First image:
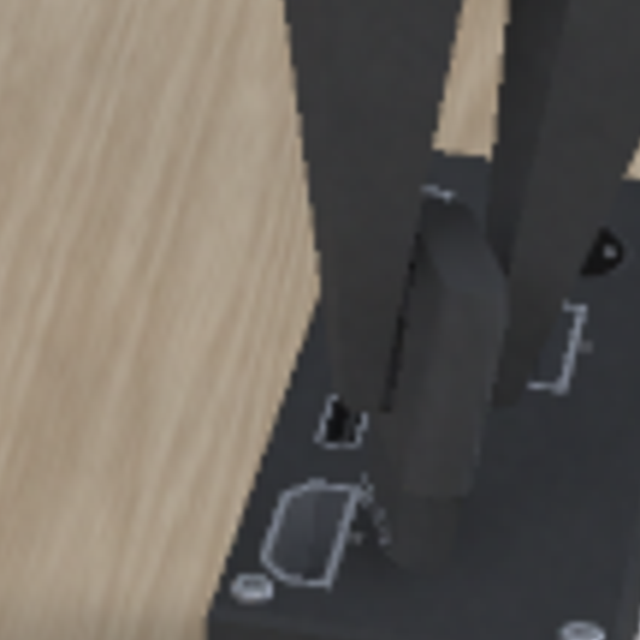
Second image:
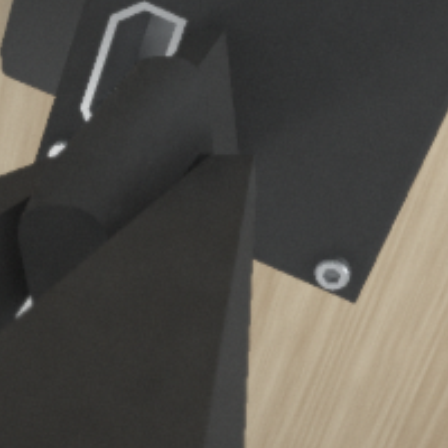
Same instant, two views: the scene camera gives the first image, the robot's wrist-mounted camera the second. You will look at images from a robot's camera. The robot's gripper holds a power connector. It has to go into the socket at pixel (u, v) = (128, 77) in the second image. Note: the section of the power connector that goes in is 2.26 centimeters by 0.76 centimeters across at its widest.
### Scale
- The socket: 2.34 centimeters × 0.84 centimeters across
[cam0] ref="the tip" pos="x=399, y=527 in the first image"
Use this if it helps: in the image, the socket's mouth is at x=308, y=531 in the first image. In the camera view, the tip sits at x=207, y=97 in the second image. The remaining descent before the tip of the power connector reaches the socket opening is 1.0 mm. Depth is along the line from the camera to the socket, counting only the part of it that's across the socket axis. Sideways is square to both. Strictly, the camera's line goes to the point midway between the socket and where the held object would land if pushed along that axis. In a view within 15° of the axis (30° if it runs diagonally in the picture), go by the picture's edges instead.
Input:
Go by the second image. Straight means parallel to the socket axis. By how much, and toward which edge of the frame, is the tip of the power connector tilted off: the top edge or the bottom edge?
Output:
5° toward the top edge

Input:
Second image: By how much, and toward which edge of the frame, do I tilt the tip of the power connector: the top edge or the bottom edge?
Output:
5° toward the bottom edge

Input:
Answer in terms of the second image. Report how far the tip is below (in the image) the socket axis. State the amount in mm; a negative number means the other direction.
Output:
10.4

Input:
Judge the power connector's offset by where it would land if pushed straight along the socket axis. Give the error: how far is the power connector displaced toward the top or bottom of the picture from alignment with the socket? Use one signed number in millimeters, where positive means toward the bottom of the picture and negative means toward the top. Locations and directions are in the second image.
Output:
+10.4 mm

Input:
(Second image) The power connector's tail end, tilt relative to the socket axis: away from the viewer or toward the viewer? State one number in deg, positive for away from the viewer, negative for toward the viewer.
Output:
-2

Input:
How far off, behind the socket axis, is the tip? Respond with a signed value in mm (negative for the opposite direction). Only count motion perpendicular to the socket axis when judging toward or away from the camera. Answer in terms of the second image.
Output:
-7.6

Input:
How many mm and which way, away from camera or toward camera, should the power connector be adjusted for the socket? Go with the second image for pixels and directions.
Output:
7.6 mm away from the camera.

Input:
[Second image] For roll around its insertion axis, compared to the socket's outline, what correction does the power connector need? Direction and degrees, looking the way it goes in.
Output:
Clockwise 24°

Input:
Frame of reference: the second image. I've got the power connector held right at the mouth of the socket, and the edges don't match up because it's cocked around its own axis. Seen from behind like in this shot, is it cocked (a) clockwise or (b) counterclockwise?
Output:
b

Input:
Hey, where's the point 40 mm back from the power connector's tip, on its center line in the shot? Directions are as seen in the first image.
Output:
x=449, y=284

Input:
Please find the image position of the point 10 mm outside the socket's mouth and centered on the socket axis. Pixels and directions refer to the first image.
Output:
x=312, y=471

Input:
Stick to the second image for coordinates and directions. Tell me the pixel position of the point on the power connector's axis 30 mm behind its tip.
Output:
x=133, y=213

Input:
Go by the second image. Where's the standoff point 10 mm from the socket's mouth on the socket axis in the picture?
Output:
x=95, y=105

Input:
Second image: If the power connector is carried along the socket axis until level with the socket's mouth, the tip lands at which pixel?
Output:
x=210, y=95

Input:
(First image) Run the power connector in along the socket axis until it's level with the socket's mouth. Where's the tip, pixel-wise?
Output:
x=399, y=533
